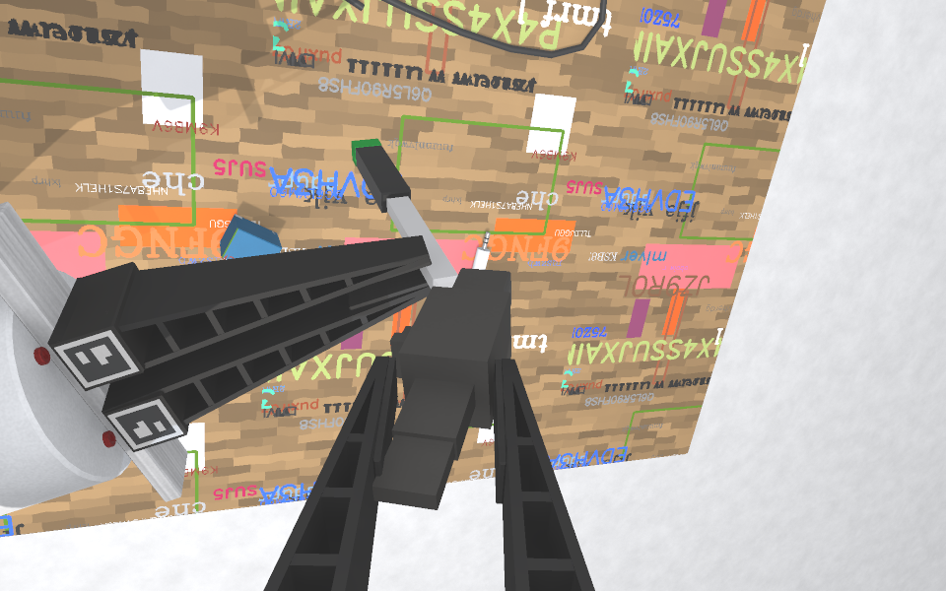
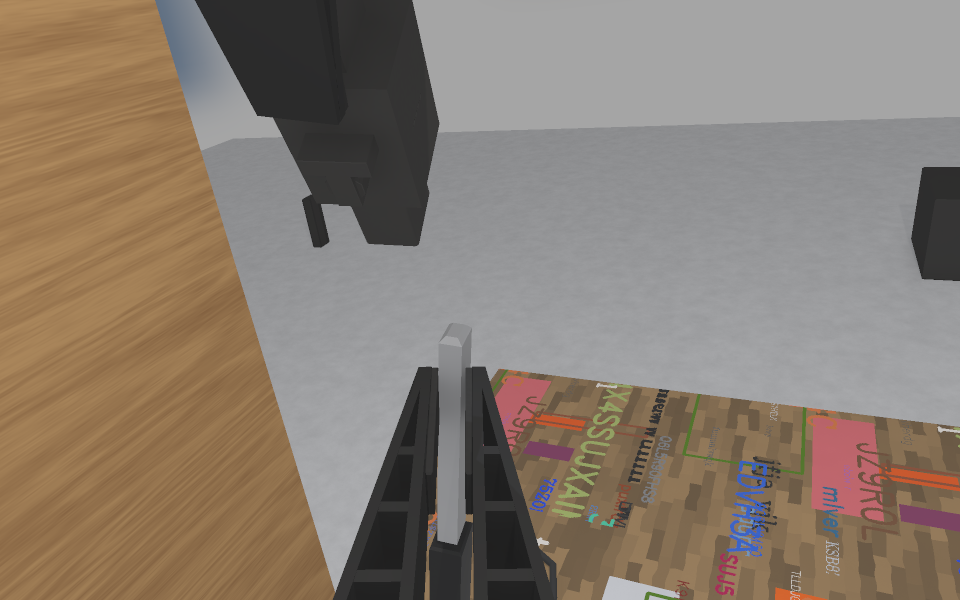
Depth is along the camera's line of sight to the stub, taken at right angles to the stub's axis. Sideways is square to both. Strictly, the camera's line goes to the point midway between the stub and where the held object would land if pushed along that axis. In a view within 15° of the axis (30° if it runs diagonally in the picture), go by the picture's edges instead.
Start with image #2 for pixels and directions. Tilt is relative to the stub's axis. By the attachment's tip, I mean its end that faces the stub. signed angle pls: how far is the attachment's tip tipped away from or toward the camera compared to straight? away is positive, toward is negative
+31°
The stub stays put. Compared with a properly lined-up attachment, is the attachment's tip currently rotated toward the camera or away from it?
The tip is rotated 31° away from the camera.
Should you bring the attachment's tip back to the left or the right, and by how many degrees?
The left, 10°
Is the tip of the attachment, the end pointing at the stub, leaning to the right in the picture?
Yes
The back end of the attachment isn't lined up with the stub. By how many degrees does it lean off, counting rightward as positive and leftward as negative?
-10°
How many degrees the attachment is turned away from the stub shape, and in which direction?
5° counterclockwise
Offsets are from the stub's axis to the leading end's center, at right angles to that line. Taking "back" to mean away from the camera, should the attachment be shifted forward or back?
forward
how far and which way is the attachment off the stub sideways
11.0 mm left
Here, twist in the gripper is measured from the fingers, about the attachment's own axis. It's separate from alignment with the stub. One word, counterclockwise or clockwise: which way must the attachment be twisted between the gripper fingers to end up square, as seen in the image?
clockwise
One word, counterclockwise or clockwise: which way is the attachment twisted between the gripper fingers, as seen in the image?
counterclockwise
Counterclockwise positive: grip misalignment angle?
+4°
